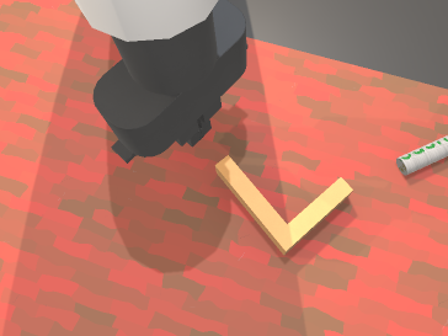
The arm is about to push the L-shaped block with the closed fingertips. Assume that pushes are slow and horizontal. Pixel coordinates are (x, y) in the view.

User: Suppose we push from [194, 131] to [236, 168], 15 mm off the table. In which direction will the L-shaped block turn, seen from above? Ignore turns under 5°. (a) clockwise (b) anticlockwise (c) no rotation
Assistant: c
